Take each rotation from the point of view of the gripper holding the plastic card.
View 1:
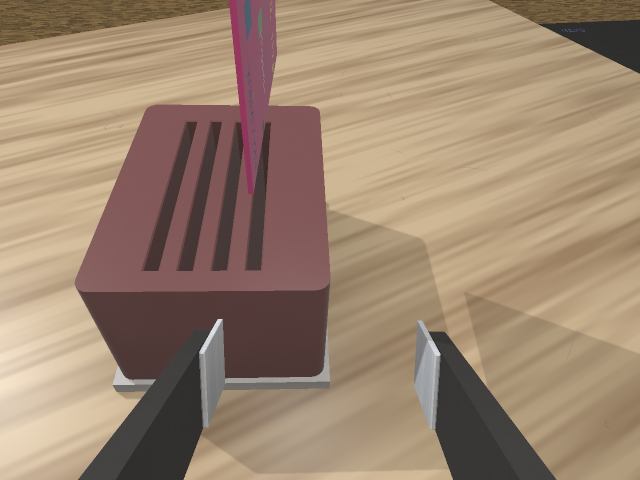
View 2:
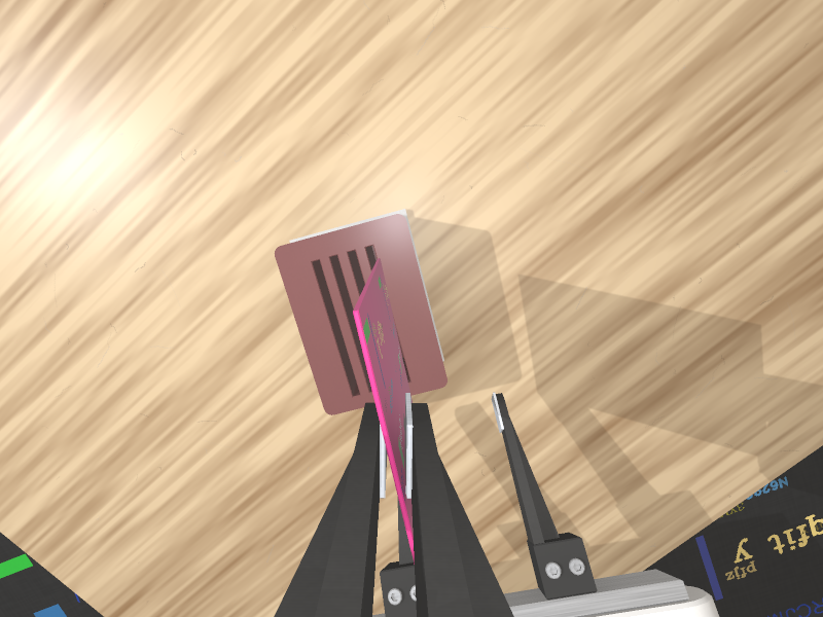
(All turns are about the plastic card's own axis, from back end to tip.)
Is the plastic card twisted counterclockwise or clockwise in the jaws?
Counterclockwise
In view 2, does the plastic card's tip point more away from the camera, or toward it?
Away
